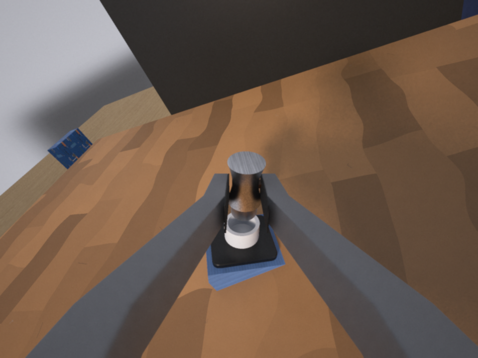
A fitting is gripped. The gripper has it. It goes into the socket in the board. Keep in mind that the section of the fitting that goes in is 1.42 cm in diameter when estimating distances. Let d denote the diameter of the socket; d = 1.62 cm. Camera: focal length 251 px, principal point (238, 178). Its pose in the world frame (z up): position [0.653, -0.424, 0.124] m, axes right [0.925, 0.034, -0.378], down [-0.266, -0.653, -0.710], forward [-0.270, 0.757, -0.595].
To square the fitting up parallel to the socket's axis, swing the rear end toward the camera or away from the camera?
away
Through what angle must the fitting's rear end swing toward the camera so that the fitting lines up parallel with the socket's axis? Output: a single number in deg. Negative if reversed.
-4.0
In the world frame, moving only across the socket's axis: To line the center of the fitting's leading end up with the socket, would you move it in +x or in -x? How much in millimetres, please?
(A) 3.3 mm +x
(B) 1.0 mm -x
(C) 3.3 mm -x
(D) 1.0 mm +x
B
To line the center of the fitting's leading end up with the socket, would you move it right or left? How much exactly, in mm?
left, 1.0 mm
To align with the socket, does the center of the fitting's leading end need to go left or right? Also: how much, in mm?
left, 1.0 mm
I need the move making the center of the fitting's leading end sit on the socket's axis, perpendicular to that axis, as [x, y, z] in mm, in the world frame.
[-1.0, 0.8, 0.3]
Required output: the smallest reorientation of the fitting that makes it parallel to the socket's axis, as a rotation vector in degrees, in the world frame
[-4, -2, 2]
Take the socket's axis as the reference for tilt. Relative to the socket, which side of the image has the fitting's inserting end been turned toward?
Left
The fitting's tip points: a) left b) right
a
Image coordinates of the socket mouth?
(241, 222)
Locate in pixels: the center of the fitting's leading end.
(243, 211)
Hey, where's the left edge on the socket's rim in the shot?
(227, 222)
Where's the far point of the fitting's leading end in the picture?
(243, 202)
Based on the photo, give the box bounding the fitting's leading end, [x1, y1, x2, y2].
[231, 202, 256, 221]
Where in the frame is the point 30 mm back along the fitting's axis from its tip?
(246, 168)
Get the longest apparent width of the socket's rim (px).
28 px
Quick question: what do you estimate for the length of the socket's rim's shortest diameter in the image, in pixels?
20 px
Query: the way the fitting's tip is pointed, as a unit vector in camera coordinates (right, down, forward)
[-0.03, 0.76, 0.65]
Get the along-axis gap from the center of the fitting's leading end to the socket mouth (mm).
9.4 mm
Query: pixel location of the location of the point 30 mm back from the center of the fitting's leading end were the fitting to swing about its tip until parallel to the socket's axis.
(244, 165)
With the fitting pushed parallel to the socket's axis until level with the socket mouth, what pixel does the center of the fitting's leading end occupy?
(243, 223)
